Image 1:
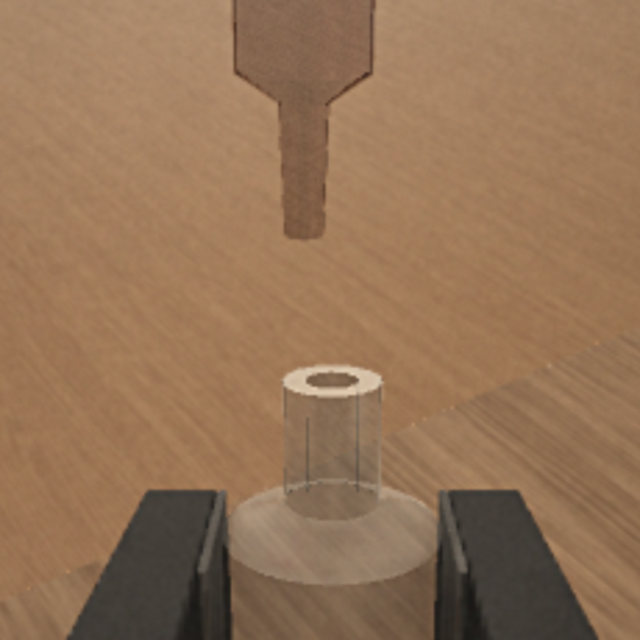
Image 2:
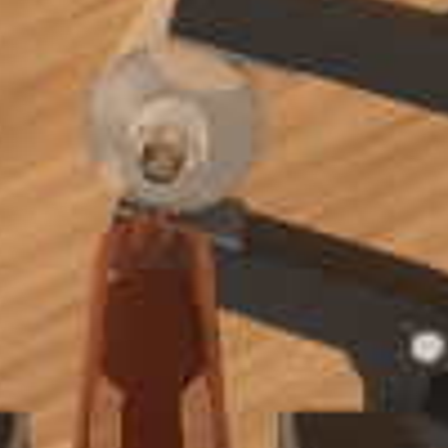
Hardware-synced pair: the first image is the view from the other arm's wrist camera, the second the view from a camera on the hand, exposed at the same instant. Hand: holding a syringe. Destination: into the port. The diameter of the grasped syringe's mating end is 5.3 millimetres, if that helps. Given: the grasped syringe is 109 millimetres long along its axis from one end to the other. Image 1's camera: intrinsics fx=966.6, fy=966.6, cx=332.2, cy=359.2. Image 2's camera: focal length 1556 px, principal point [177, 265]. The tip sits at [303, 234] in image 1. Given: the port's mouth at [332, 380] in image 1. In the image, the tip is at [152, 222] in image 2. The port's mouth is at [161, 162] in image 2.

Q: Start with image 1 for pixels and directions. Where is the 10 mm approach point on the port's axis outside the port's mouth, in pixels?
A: [332, 295]
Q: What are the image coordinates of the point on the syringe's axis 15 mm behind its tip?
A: [303, 92]
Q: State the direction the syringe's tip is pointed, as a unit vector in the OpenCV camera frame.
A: [-0.01, 0.92, 0.38]
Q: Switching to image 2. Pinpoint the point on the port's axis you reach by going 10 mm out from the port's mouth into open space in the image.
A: [153, 182]
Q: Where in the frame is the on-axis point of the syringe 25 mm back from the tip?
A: [152, 292]
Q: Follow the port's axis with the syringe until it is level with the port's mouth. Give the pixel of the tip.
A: [164, 185]
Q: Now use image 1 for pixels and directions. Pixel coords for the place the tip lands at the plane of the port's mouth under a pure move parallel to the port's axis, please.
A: [305, 384]
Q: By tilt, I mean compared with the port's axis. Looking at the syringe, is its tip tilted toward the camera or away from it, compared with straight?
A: away
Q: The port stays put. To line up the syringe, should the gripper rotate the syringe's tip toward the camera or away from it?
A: Rotate the tip 5.7° toward the camera.
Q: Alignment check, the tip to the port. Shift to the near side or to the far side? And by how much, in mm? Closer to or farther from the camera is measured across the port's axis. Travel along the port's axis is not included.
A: 1.4 mm to the far side
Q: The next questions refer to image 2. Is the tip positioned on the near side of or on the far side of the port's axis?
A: far side
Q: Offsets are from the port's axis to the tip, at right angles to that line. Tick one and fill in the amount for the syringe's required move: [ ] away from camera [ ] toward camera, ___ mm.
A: Toward camera, 3.0 mm
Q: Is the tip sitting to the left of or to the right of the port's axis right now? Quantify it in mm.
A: 1.6 mm right
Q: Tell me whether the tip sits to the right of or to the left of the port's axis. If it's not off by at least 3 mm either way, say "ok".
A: ok
